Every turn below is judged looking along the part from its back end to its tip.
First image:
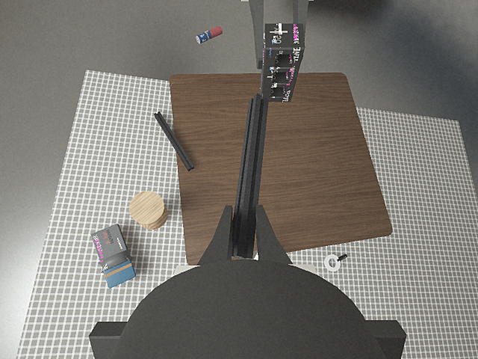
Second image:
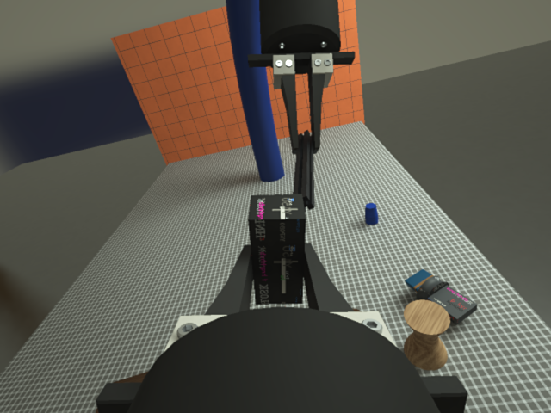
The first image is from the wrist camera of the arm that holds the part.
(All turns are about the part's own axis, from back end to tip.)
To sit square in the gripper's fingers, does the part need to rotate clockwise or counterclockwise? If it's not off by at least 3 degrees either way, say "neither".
Counterclockwise
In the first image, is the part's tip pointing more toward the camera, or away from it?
Away
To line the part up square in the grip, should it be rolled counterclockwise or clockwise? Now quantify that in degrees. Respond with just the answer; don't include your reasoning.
31 degrees counterclockwise
